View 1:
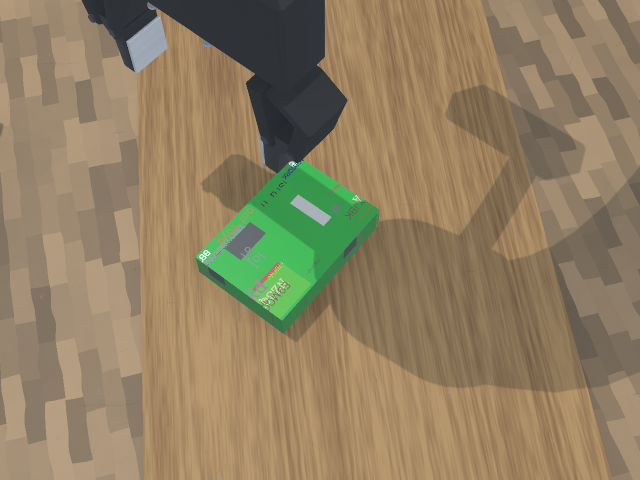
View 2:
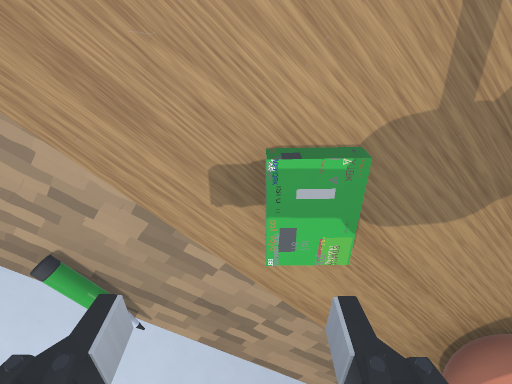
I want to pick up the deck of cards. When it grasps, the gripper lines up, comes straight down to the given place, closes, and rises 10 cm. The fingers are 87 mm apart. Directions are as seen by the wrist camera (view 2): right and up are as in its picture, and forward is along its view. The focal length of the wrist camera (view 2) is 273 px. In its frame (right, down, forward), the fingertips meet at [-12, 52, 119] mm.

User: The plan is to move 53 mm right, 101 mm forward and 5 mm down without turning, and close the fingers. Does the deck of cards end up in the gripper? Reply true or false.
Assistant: false
